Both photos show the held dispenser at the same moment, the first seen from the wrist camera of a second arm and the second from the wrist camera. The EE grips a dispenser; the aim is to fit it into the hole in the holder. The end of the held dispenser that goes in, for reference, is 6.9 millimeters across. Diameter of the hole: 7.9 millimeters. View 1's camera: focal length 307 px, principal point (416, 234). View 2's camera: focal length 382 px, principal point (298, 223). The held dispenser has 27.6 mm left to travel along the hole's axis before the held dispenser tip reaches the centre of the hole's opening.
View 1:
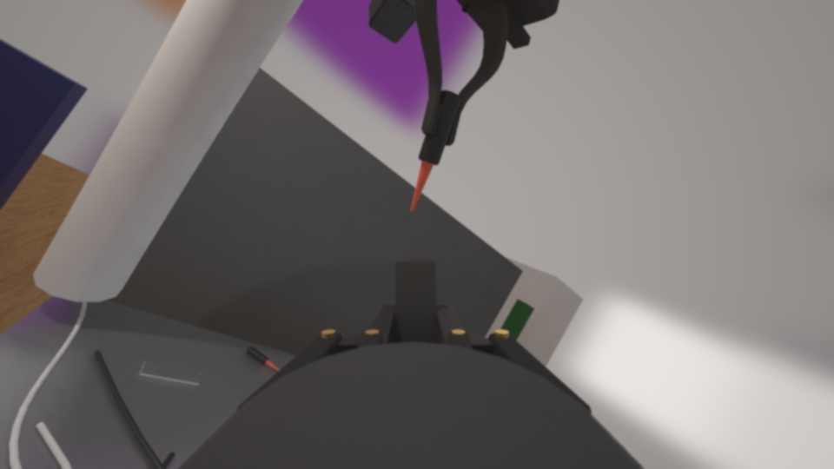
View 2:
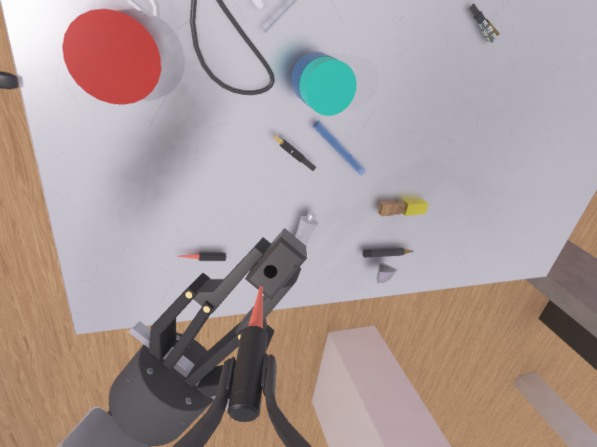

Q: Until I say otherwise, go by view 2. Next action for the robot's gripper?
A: Swing the dispenser's tail end 31° up in the image, pivoting on its tip. Shift the dispenser 2 mm right and 2 mm up in the image. Then guide it straight in.
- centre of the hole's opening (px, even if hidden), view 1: (413, 261)
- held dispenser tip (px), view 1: (411, 211)
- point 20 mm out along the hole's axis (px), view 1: (413, 225)
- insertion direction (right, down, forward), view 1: [0.00, 0.97, -0.23]
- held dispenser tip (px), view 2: (260, 287)
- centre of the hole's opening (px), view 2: (270, 271)
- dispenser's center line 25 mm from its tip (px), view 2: (255, 327)
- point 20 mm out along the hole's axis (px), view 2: (267, 280)
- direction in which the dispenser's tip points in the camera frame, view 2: [0.02, -0.59, 0.81]
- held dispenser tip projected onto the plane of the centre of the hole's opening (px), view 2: (266, 274)
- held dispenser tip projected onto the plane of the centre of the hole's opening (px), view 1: (411, 260)

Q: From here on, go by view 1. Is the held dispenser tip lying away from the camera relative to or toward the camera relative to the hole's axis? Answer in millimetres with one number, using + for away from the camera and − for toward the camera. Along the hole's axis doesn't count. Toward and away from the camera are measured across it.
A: -3

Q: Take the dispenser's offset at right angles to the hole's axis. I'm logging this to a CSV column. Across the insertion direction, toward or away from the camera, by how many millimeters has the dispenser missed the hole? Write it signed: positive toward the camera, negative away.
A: 3
